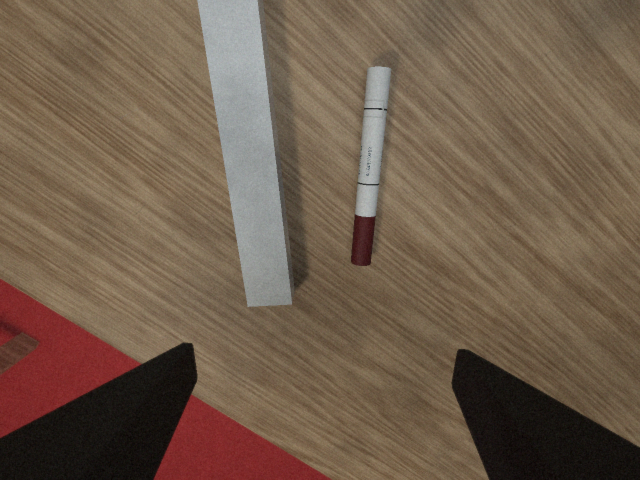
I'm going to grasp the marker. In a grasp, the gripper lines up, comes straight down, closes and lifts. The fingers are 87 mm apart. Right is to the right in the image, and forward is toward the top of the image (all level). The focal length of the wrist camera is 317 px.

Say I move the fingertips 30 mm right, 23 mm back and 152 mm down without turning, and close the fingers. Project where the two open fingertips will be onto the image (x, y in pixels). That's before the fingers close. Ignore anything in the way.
(309, 257) and (416, 259)

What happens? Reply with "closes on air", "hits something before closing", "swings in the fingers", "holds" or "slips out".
holds
